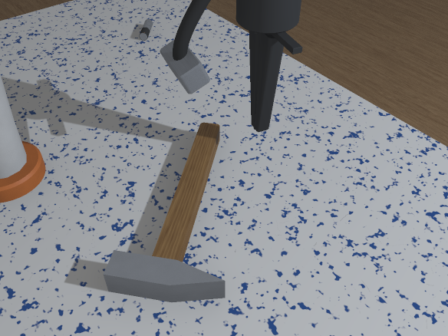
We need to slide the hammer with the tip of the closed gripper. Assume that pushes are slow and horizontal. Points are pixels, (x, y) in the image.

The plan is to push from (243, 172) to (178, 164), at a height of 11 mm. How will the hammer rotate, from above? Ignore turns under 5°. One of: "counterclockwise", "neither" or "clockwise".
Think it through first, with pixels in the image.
In the image, it goes mostly left.
The center of mass is at (160, 266).
The push's line passes above the center of mass.
Pushing left, above the center of mass, turns it counterclockwise.
Answer: counterclockwise
